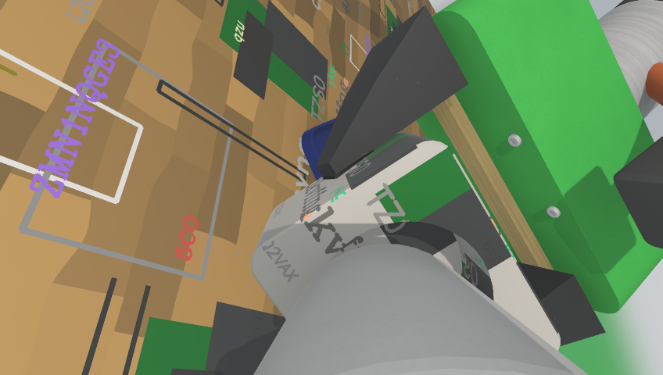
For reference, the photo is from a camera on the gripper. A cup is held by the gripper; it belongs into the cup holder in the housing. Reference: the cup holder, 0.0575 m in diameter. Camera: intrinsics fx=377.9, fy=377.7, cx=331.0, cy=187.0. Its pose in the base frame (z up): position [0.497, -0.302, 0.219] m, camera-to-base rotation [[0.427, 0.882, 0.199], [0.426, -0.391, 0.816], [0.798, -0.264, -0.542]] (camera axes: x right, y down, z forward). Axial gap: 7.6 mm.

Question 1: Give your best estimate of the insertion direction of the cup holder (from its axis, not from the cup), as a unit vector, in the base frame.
[0.00, 0.86, -0.50]
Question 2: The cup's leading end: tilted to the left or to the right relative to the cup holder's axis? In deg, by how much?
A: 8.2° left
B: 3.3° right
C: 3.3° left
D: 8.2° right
B
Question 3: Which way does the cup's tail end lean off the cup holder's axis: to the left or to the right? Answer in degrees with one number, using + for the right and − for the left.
-3.3
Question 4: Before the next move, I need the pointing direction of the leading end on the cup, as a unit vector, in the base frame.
[0.03, 0.89, -0.45]
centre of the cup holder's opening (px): (404,307)
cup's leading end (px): (384,328)
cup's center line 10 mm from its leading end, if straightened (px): (390,349)
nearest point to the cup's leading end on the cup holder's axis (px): (410,321)
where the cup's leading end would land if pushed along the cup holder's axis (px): (380,315)
